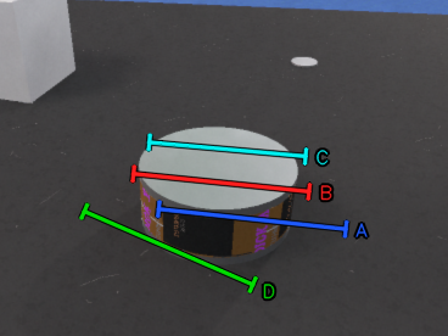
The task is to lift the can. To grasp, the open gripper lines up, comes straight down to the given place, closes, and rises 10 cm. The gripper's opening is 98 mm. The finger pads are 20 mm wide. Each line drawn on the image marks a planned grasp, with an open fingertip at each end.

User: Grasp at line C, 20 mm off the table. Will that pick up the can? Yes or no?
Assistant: No
